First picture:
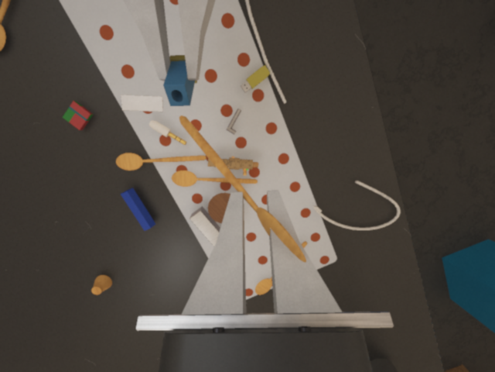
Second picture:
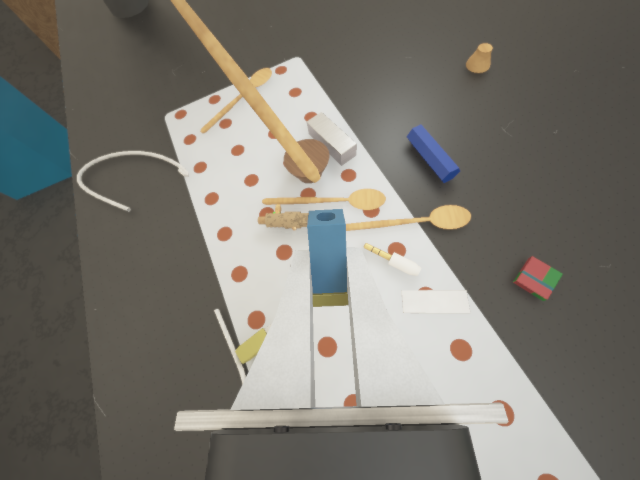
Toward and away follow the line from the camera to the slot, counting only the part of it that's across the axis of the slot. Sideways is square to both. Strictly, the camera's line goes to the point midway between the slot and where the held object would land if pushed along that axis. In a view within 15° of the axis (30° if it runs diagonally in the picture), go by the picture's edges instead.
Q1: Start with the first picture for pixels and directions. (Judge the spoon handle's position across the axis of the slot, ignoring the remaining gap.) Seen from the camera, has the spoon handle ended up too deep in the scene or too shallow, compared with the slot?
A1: Too deep
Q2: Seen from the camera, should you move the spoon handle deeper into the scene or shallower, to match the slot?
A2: Shallower
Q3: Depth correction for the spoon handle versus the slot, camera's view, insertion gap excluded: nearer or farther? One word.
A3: nearer
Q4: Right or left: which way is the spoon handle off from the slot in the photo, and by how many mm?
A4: Right, 7.1 mm
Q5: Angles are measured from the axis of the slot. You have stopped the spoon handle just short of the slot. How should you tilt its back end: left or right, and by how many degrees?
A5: Left, 30°
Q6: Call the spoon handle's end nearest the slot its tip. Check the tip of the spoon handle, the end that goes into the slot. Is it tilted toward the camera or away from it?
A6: Away from it
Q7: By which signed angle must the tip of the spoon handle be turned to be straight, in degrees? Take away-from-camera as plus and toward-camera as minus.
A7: -16°
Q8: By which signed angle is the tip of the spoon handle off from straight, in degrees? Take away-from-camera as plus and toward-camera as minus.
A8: +16°
